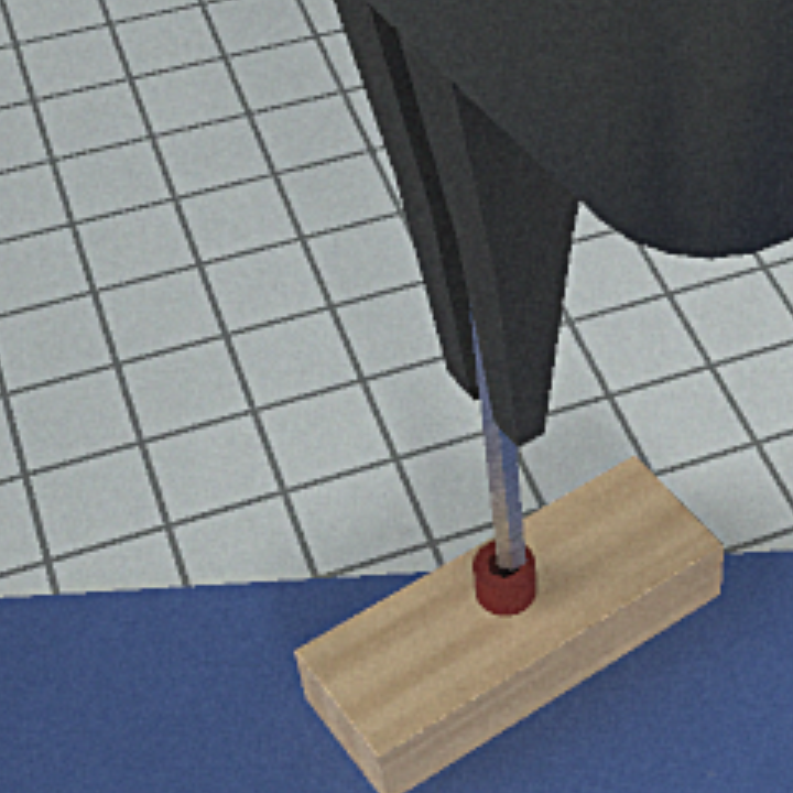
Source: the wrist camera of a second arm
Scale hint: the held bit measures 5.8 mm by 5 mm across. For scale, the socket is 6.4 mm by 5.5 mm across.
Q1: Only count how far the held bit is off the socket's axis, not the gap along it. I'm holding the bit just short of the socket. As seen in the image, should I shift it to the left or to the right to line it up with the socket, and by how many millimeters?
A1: To the left, 1.3 mm
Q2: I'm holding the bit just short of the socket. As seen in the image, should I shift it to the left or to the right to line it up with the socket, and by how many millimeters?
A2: To the left, 1.3 mm
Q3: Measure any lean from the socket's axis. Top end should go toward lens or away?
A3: toward
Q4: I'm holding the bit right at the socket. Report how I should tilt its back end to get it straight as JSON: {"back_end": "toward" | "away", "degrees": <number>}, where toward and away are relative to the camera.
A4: {"back_end": "toward", "degrees": 3}
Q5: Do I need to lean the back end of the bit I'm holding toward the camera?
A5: Yes.
